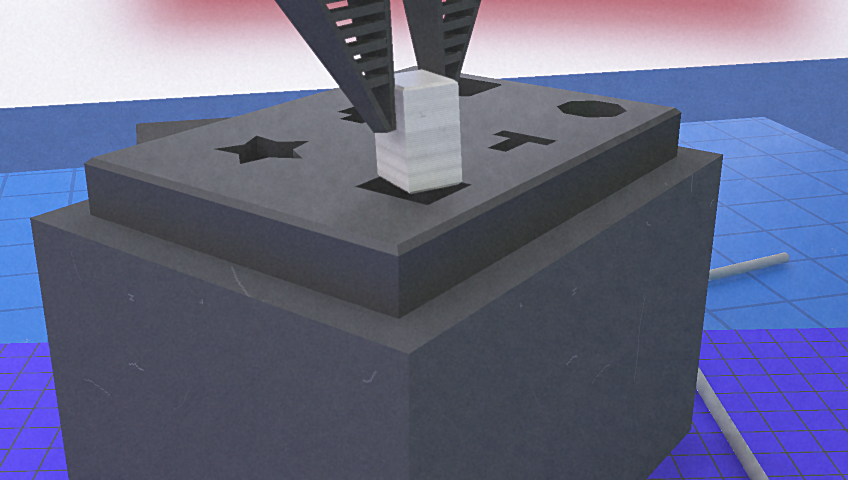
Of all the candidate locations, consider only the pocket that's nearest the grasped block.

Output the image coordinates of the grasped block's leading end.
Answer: x=419, y=180
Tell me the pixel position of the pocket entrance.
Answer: x=413, y=185
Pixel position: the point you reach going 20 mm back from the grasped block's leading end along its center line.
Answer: x=414, y=98
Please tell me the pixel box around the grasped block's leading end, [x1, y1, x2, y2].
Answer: [382, 168, 458, 193]
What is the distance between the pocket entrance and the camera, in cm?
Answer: 24.6 cm
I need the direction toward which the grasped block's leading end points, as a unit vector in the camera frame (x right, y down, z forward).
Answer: [0.05, 0.94, 0.34]
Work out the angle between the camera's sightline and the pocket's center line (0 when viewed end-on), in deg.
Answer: 71 degrees
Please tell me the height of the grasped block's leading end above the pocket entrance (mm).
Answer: 2.5 mm
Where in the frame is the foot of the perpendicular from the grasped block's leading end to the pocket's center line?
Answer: x=413, y=175
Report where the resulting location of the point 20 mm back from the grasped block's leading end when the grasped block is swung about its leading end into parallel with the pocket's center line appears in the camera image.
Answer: x=419, y=98
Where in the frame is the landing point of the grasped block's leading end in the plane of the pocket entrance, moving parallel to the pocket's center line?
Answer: x=419, y=190
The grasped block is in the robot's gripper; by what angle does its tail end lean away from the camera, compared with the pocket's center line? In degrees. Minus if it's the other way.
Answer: 2
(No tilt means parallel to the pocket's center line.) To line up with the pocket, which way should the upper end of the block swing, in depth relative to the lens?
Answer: Toward the lens
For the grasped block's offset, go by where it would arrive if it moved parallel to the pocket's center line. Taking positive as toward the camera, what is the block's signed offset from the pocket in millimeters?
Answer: +3.8 mm
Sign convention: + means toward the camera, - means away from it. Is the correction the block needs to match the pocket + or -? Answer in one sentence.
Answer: The correction is -.
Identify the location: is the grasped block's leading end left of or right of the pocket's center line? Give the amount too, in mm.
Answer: Right, 1.4 mm
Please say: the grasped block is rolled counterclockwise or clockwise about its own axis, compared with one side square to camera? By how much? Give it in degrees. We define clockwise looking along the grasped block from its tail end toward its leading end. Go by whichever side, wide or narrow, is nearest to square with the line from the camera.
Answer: Counterclockwise, 26 degrees
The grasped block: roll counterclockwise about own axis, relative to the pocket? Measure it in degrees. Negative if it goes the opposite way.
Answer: -27
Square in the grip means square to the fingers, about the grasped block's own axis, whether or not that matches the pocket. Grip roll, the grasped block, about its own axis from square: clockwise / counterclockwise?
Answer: Clockwise
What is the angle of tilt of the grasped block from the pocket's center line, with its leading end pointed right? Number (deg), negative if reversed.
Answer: 3
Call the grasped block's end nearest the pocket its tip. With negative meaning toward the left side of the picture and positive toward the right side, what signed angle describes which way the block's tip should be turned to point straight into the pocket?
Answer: -3°
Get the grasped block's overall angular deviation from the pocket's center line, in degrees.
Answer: 4 degrees
